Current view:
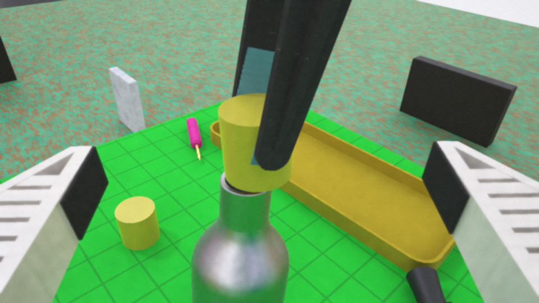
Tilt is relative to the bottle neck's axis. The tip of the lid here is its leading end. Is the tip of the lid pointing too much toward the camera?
No
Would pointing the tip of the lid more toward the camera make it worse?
No
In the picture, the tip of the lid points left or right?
right
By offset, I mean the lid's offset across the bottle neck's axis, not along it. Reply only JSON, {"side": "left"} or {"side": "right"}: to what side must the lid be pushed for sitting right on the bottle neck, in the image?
{"side": "left"}
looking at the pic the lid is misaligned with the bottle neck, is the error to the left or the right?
to the right
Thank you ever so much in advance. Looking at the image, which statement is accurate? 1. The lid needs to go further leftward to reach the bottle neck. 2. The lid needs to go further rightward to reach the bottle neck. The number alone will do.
1
